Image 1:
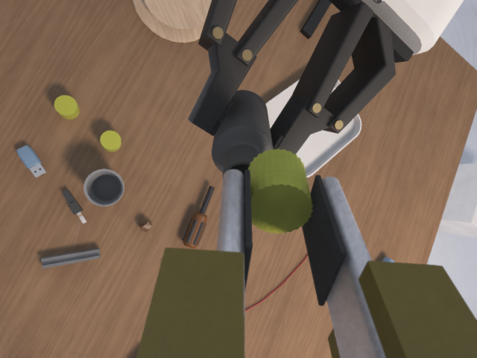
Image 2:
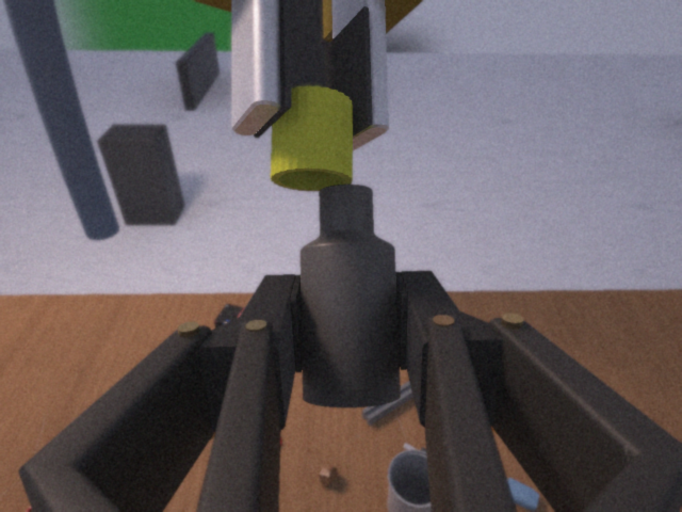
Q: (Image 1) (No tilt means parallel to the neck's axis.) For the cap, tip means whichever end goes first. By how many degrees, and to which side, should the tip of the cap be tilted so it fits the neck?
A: 2° to the left
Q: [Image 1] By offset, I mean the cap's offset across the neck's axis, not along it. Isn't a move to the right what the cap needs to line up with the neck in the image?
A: No
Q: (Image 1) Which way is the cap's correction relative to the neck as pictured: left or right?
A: Left
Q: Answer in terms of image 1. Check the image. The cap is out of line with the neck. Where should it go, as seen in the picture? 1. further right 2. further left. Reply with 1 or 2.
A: 2
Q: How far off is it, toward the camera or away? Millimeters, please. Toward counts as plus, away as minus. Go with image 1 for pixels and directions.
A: +1.4 mm
